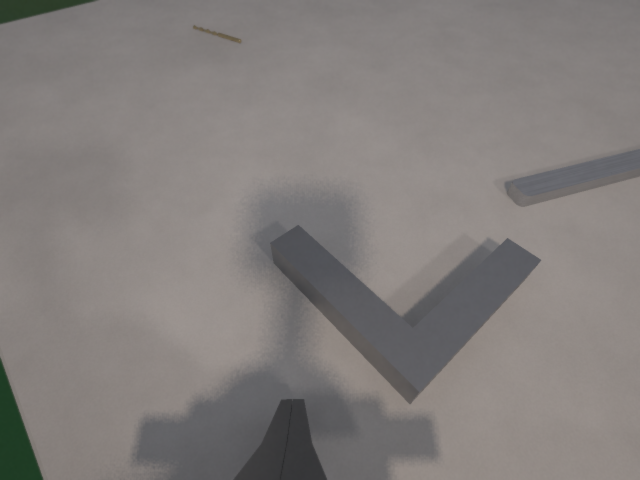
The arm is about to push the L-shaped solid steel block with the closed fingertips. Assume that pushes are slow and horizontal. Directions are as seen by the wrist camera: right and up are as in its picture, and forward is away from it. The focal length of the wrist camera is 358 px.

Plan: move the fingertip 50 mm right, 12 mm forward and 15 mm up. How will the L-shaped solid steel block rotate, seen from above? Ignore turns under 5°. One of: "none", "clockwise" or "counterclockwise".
counterclockwise
